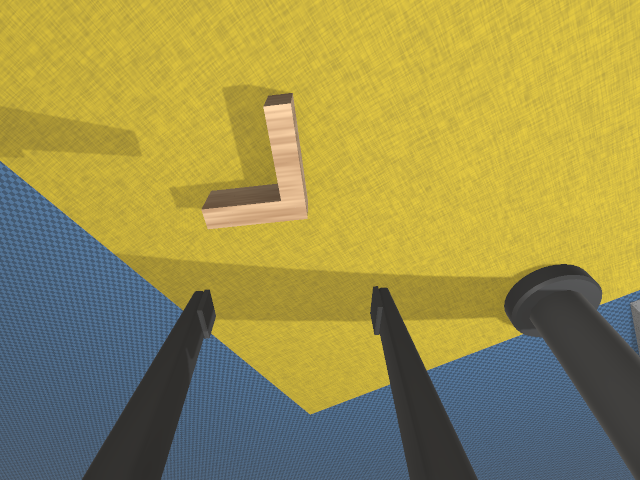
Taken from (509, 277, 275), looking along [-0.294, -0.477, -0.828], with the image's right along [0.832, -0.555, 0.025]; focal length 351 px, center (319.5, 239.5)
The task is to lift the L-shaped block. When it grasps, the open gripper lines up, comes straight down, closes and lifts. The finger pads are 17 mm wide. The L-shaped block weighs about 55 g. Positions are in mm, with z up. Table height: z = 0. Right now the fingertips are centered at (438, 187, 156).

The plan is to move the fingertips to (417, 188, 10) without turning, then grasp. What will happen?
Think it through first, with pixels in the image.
Open fingertips: (234, 186) and (323, 185)
Their height above the table: 10 mm
Way in: a finger hits the L-shaped block at (228, 208).
Answer: A finger hits the L-shaped block on the way in.
